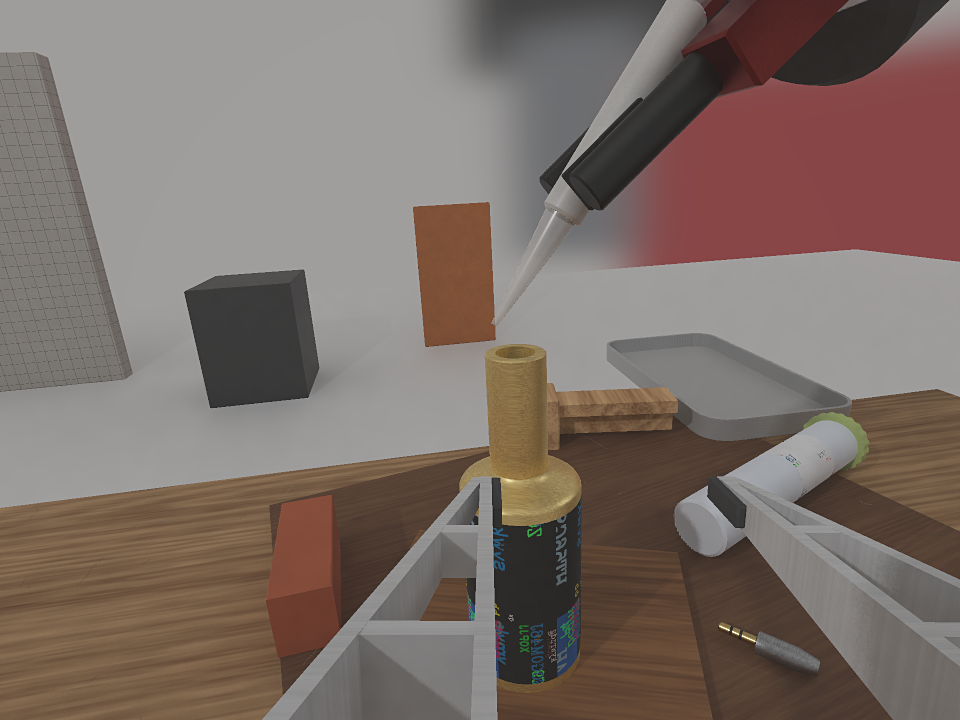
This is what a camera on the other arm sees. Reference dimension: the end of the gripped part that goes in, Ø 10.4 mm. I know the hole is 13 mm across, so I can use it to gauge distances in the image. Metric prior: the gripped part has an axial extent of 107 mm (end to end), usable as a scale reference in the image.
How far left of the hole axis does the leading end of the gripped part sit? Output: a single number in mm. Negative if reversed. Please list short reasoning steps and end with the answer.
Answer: Tip at [494, 324], hole at [515, 352]
Gap along the axis ≈ 8.5 mm
Pushed straight in, it lands at [495, 350]
Its miss has a component of 20.1 px left
Scale that way ≈ 3.09 px/mm
Offset = 20.1 / 3.09 = 6.5 mm
Answer: 6.5

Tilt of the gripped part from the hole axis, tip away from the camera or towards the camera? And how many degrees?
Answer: 8° towards

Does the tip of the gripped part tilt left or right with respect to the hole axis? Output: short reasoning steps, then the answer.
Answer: Tip at [494, 324]
50 mm back along its center line: [579, 186]
If it were straight, that would be at [486, 159]
The difference has a component of 93.5 px right
At about 3.35 px/mm, that's 93.5 / 3.35 = 27.9 mm
Its upper end leans asin(27.9 / 50) = 34° that way, so its tip points left
Answer: left

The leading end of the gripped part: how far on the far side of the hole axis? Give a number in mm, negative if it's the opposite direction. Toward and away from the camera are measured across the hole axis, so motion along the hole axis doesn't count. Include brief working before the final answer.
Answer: Tip at [494, 324], hole at [515, 352]
Gap along the axis ≈ 8.5 mm
Pushed straight in, it lands at [495, 350]
Its miss has a component of 3.0 px away from the camera
Scale that way ≈ 0.91 px/mm
Offset = 3.0 / 0.91 = 3.3 mm
Answer: 3.3

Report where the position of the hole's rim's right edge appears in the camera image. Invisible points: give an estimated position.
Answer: [535, 351]

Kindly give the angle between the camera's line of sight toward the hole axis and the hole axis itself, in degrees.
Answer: 73

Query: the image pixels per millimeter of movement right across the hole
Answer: 3.1

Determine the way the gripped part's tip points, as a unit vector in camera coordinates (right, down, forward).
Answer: [-0.52, 0.84, 0.17]
